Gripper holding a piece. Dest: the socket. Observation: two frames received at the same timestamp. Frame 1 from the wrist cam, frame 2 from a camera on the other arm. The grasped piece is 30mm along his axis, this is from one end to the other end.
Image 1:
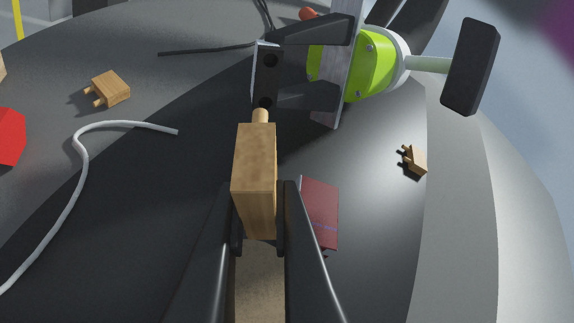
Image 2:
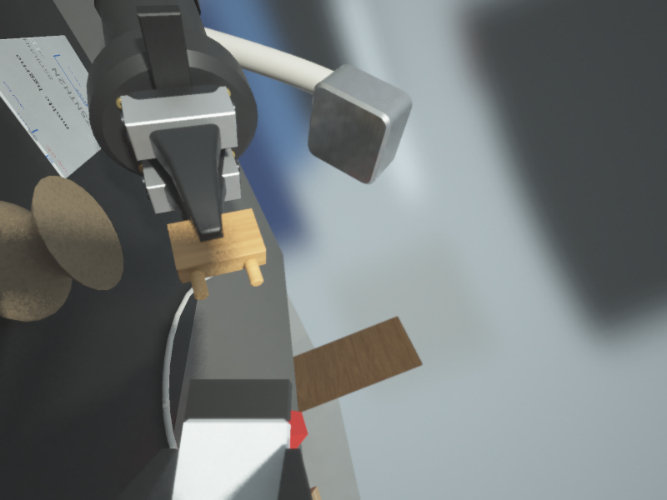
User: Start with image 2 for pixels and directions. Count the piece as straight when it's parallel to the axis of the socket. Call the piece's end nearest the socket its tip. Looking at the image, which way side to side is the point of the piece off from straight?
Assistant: Right

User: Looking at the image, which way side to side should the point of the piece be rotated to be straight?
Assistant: Left

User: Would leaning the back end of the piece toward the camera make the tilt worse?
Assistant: No

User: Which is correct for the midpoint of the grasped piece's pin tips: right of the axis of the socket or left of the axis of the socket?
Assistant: Left

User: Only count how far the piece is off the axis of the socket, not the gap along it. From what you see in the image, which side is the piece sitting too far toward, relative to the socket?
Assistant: The left

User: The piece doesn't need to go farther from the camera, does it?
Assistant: No, it doesn't.

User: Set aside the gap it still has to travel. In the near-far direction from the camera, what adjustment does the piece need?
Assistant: Move it nearer the camera.

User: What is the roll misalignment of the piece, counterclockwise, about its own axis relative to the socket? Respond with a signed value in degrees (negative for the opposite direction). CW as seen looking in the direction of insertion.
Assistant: 10

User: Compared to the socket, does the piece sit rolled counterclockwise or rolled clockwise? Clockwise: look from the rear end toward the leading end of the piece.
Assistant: Counterclockwise
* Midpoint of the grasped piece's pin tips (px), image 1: [262, 133]
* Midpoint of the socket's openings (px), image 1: [267, 83]
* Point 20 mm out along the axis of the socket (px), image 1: [273, 99]
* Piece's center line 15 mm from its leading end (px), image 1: [260, 172]
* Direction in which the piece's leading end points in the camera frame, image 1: [-0.02, -0.81, 0.59]
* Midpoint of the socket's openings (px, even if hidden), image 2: [243, 381]
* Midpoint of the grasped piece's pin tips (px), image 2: [230, 290]
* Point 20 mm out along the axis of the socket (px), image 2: [249, 317]
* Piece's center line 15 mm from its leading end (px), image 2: [220, 255]
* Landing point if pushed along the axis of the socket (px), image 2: [219, 383]
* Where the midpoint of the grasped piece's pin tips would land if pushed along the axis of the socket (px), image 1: [256, 100]
